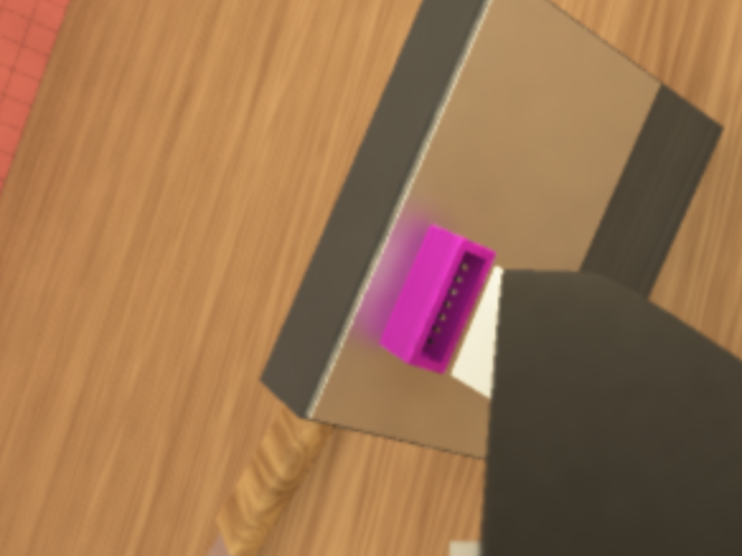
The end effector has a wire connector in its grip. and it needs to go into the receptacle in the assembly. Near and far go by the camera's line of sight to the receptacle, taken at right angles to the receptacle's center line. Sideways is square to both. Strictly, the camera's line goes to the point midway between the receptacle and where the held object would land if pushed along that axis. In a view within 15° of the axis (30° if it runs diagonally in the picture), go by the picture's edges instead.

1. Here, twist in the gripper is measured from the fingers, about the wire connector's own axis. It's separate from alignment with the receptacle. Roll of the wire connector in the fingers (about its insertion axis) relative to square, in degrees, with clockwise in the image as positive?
26°
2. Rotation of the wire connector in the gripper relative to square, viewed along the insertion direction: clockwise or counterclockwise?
Clockwise
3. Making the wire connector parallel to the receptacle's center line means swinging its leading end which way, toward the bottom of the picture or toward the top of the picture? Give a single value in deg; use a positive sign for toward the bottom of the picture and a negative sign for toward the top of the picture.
-1
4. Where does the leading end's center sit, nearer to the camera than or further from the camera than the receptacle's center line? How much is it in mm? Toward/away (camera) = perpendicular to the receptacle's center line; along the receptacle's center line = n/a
Further, 2 mm
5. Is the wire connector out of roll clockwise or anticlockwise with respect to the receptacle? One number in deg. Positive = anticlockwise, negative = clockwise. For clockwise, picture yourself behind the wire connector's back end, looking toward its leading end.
1
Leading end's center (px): [482, 323]
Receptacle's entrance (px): [453, 307]
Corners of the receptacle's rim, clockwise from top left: [465, 250], [486, 259], [441, 363], [418, 356]
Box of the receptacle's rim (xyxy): [418, 250, 486, 363]
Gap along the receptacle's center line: 7 mm
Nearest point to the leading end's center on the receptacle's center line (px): [475, 319]
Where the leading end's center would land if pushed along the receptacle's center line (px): [460, 311]
